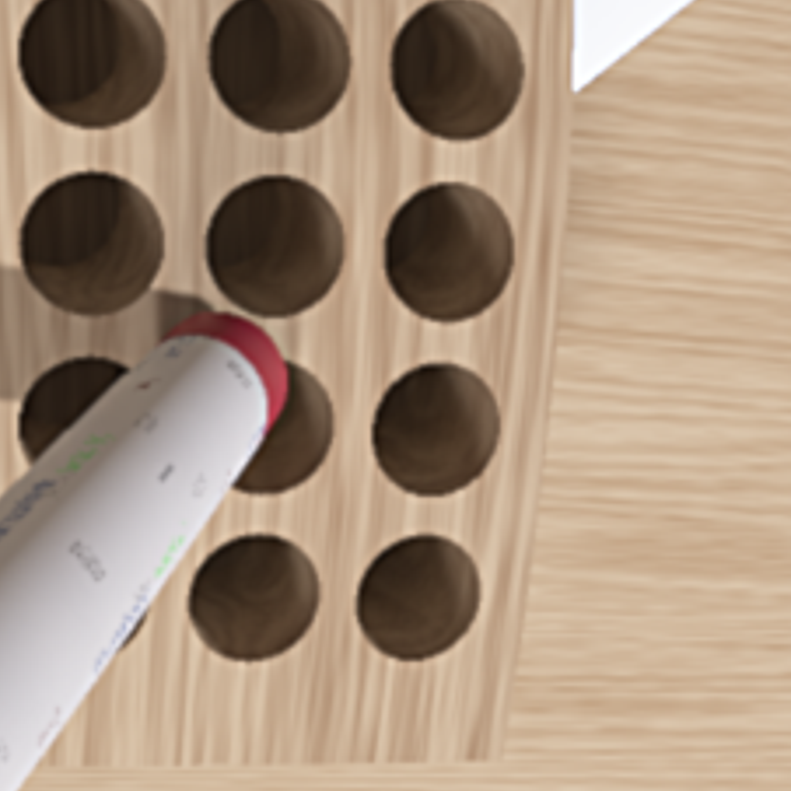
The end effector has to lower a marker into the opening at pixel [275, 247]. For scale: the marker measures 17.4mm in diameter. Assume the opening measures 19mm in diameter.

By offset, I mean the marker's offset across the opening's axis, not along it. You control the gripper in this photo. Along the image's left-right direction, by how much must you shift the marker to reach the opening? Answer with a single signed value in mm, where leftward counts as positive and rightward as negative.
-6.3 mm
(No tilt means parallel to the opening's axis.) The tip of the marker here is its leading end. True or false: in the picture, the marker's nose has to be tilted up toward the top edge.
False
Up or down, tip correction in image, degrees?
Down 4°
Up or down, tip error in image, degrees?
Up 4°
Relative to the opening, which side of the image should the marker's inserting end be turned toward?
Left
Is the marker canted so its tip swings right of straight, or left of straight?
Right
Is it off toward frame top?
No
